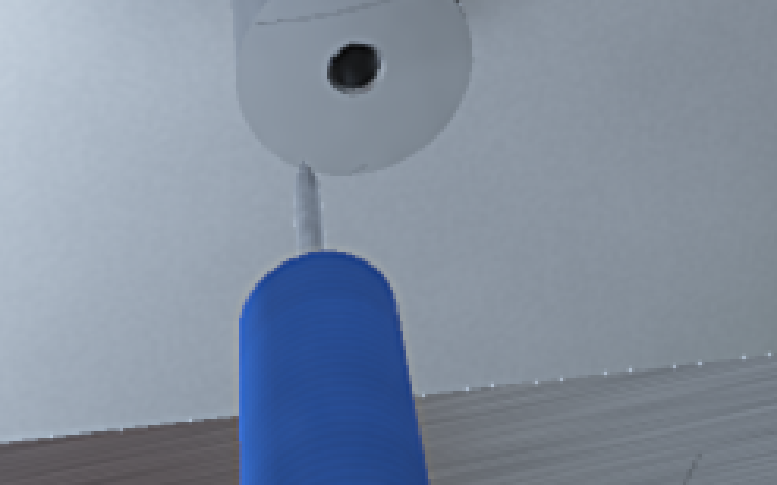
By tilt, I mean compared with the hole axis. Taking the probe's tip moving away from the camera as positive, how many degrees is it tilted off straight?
3°
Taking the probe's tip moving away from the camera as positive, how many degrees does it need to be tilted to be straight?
-3°
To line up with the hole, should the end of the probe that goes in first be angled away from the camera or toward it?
toward
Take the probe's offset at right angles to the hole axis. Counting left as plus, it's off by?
5 mm
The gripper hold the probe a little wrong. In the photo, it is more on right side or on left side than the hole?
Left side
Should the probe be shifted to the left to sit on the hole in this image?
No
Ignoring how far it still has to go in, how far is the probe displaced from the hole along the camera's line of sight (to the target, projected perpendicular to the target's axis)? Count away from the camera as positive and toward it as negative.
+1 mm
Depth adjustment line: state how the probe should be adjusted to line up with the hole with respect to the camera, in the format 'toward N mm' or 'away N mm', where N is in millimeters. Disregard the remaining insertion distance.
toward 1 mm
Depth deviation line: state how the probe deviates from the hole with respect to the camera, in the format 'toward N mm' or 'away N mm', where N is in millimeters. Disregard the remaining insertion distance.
away 1 mm
